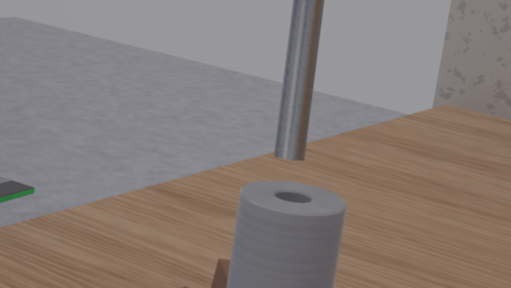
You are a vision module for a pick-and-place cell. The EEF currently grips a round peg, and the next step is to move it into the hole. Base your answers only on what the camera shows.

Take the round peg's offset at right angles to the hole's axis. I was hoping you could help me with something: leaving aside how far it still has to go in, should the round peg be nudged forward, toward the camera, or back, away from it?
back
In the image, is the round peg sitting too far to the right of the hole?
No
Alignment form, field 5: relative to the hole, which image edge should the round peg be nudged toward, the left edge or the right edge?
Right edge
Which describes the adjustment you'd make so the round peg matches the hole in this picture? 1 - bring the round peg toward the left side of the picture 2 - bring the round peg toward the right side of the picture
2
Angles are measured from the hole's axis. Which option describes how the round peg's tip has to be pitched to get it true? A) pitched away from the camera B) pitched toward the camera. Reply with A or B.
A
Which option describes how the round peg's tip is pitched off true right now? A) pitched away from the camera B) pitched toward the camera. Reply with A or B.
B
